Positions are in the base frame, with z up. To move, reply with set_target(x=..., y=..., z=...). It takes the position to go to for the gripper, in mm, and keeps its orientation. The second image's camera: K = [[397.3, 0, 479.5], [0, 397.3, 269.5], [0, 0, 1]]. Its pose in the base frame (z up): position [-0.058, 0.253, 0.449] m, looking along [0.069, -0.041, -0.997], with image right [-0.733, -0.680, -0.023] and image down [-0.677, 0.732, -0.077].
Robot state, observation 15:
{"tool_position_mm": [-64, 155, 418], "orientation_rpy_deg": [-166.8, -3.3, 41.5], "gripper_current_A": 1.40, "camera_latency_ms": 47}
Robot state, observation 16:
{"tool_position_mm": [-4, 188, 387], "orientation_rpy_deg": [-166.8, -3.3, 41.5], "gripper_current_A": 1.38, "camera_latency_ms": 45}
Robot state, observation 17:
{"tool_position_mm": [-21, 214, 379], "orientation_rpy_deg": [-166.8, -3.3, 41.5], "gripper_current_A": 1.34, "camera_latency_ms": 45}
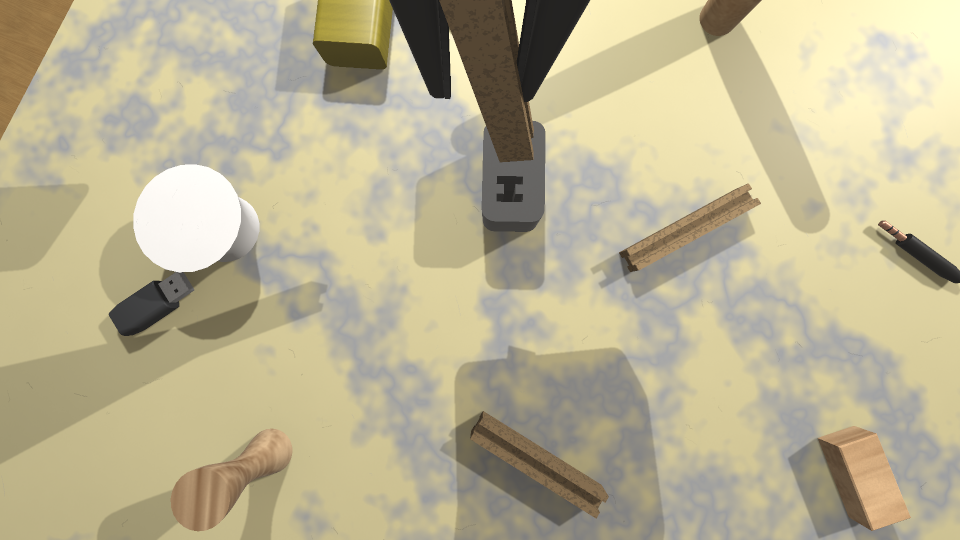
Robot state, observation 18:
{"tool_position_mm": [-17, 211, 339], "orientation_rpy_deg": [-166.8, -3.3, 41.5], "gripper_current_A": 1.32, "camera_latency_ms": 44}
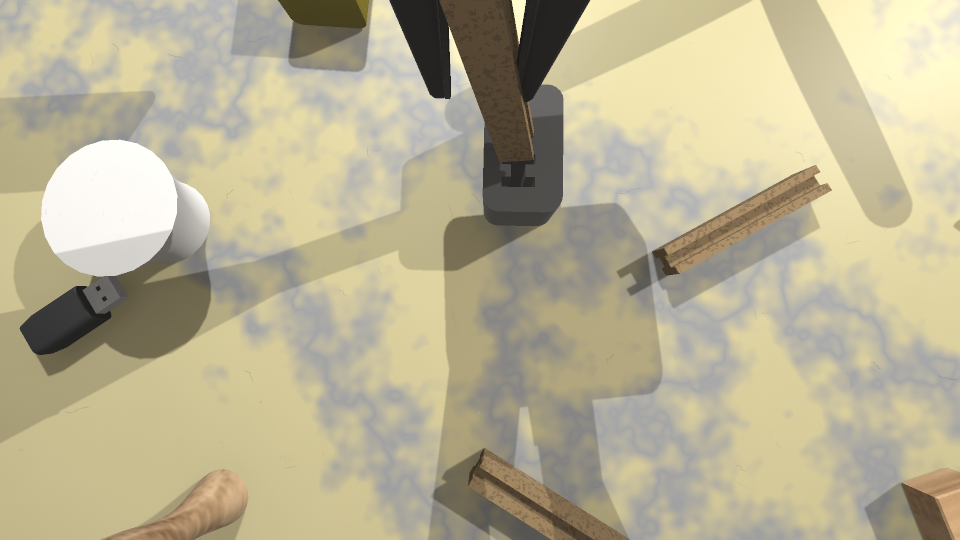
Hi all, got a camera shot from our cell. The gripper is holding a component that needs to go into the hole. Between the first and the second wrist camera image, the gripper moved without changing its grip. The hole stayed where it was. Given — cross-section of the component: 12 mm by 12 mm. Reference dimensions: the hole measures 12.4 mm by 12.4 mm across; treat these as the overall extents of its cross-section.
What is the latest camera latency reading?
44 ms
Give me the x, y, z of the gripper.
[-17, 211, 339]
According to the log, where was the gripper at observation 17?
[-21, 214, 379]
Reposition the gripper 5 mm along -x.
set_target(x=-22, y=211, z=339)
